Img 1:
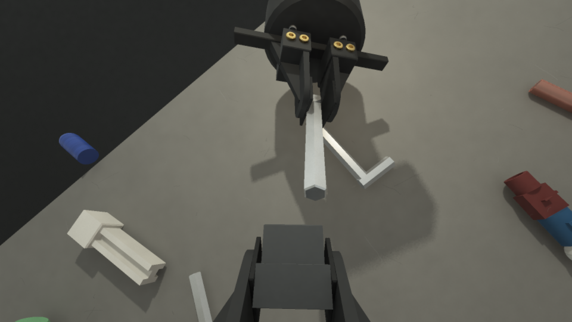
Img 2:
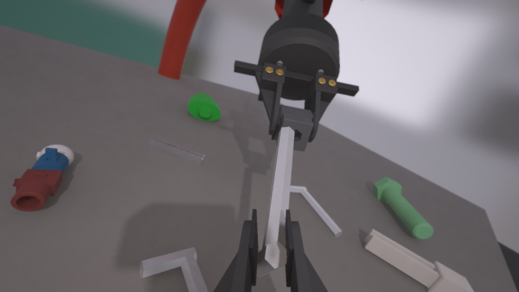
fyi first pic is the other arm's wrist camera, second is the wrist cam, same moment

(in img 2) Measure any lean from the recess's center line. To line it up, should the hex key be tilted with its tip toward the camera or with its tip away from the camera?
Tilt it 18° with its tip away from the camera.
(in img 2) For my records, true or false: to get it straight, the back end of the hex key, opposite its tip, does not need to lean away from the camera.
True
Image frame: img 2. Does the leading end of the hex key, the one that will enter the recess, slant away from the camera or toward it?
toward
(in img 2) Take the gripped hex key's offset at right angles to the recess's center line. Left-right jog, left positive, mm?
-4 mm
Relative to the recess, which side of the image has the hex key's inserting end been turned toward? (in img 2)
Right
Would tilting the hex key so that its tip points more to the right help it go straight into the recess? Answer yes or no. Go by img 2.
no
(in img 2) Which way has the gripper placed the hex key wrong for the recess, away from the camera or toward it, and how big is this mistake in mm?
Toward the camera, 10 mm.
